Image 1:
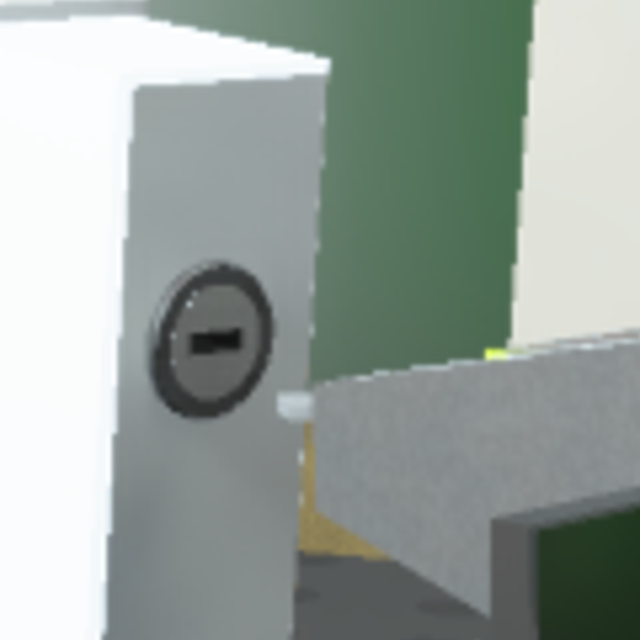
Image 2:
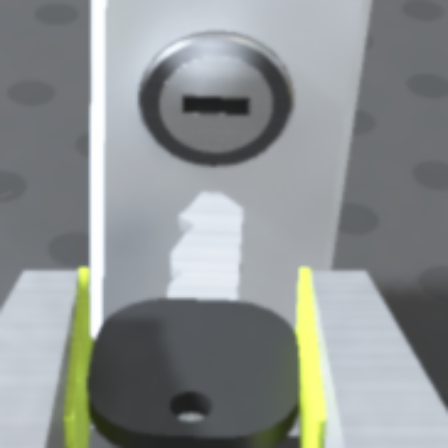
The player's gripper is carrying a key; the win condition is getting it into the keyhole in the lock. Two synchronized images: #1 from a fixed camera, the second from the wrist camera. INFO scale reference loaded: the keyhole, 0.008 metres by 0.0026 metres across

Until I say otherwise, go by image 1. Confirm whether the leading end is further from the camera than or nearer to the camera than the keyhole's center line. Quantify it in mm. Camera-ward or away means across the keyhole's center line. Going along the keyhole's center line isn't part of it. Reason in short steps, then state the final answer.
Image 1: leading end at [284, 402], keyhole at [215, 342]
Image 2: leading end at [211, 199], keyhole at [216, 105]
Let g be the gap along the axis, d the offset away from image 1's camera, and s the offset downward in image 1
s ≈ 4.4 mm
In image 1 it looks 9.3 mm out along the axis: 0.68 g + 0.73 d = 9.3
In image 2 it looks -0.7 mm across the axis (right is positive): 0.93 d - 0.36 s = -0.7
Solving: g = 12.7 mm, d = 1.0 mm
Final answer: further, 1.0 mm

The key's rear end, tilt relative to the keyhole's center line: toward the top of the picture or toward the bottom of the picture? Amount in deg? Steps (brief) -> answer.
Leading end at [284, 402]
10 mm back along its center line: [341, 415]
If it were straight, that would be at [345, 419]
The difference has a component of 2.7 px toward the top of the picture
At about 9.02 px/mm, that's 2.7 / 9.02 = 0.3 mm
Its rear end leans asin(0.3 / 10) = 2° that way, so its leading end points toward the bottom of the picture
Final answer: up, 2°
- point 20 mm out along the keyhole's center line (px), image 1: [334, 375]
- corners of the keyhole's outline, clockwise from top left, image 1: [189, 333], [242, 328], [241, 350], [187, 356]
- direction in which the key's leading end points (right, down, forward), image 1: [-0.64, -0.18, 0.74]
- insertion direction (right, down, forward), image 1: [-0.68, -0.22, 0.70]
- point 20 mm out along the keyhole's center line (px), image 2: [217, 207]
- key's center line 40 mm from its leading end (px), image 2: [188, 444]
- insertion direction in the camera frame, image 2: [0.00, -0.66, 0.76]
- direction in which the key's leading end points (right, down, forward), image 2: [0.06, -0.61, 0.79]
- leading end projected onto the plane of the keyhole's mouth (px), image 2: [210, 137]
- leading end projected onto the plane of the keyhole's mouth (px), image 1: [210, 381]
